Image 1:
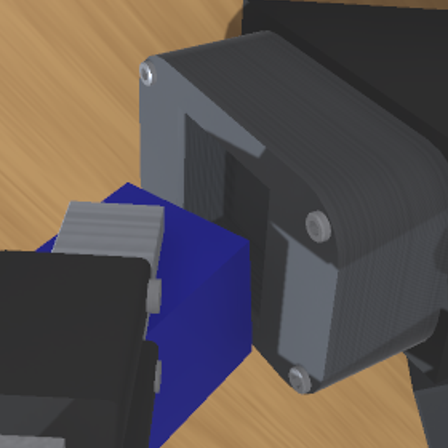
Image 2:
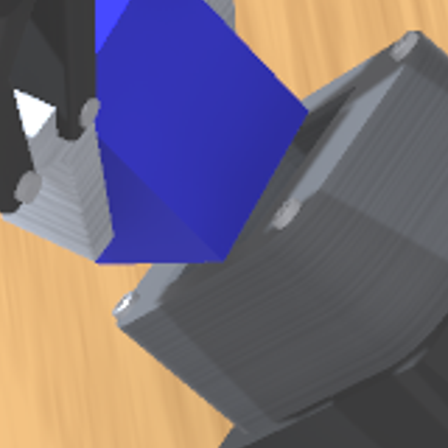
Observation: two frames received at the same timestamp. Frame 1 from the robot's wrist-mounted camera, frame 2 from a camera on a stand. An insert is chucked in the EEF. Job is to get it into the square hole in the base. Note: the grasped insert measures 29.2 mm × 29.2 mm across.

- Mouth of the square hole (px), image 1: (218, 216)
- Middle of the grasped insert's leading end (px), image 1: (190, 267)
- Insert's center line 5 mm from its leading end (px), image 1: (174, 282)
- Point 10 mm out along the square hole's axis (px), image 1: (173, 231)
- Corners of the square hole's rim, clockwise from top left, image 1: (180, 112), (266, 191), (256, 321), (178, 236)
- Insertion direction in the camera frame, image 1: [0.83, -0.26, 0.50]
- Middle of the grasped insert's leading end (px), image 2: (203, 187)
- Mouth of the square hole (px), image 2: (258, 187)
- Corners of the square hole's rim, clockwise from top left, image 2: (266, 142), (351, 90), (249, 235), (165, 283)
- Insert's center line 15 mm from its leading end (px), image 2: (144, 127)
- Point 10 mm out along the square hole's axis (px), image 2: (210, 146)
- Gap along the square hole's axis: 8 mm
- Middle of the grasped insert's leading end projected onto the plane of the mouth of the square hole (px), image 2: (240, 219)
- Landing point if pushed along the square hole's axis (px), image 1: (224, 255)
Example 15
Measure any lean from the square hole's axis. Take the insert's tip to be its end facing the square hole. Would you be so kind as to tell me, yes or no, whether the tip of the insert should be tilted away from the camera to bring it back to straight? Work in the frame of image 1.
No
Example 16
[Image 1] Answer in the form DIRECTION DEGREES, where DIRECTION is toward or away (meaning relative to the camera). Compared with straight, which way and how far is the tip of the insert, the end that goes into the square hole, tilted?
away 12
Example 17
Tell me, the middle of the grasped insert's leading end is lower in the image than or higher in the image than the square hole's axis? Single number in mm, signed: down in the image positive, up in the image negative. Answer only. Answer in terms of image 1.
8
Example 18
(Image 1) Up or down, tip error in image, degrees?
Up 18°
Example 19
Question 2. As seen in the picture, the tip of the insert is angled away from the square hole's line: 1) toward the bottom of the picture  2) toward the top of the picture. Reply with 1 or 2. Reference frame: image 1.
2
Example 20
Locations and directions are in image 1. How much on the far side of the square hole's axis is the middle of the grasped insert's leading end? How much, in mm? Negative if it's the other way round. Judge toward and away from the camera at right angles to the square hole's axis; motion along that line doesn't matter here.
3
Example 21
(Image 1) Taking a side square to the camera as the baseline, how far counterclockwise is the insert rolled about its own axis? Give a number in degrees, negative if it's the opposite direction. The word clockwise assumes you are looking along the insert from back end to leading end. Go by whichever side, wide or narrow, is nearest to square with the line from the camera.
36
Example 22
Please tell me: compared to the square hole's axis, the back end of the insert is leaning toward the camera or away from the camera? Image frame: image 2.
Toward
